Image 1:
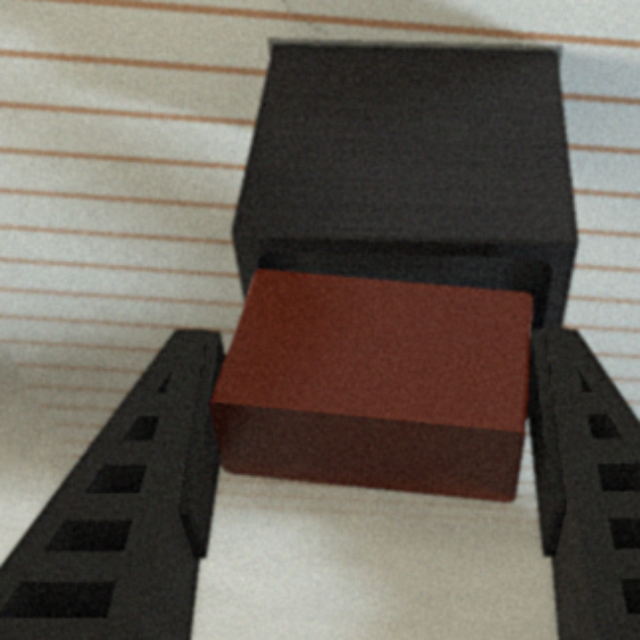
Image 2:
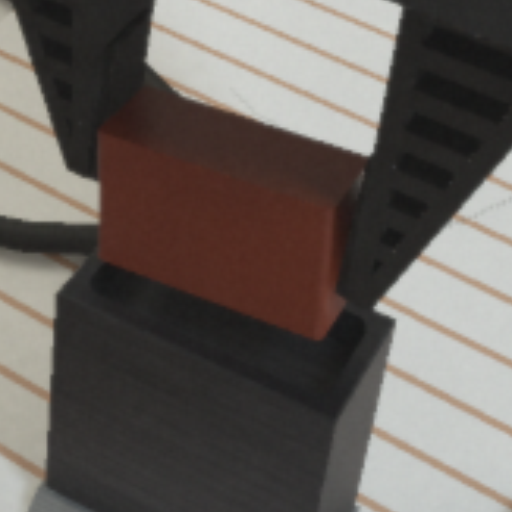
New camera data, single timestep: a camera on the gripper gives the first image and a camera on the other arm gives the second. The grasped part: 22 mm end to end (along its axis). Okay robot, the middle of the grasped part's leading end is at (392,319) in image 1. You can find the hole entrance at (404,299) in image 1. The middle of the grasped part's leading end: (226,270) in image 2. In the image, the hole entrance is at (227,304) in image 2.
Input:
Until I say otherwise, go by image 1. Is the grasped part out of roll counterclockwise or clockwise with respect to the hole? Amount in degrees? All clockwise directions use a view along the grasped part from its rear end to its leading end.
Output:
0°
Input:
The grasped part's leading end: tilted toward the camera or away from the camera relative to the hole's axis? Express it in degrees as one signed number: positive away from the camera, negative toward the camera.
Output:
+3
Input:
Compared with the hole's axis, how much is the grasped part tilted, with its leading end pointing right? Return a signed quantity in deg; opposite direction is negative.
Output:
+5
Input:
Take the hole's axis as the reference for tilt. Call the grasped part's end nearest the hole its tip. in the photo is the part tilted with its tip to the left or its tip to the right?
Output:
right
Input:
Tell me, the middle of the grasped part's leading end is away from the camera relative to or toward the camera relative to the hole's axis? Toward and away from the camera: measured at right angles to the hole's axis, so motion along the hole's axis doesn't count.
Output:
toward
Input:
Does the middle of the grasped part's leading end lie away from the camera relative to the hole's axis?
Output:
no
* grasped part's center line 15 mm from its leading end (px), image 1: (375,409)
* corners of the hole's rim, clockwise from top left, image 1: (254,250), (554,258), (540,344), (268,336)
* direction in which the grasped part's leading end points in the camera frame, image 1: [0.12, -0.72, 0.68]
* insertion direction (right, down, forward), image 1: [0.03, -0.76, 0.64]
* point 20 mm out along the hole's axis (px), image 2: (242,198)
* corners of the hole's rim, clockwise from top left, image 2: (140,220), (372,321), (325,399), (82,287)
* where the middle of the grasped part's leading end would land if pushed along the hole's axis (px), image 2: (222,295)
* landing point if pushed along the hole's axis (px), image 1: (393,292)
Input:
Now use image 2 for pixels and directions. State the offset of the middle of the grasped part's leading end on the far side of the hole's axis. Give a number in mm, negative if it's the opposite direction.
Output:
+1.7
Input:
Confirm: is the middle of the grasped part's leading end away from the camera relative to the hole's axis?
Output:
yes
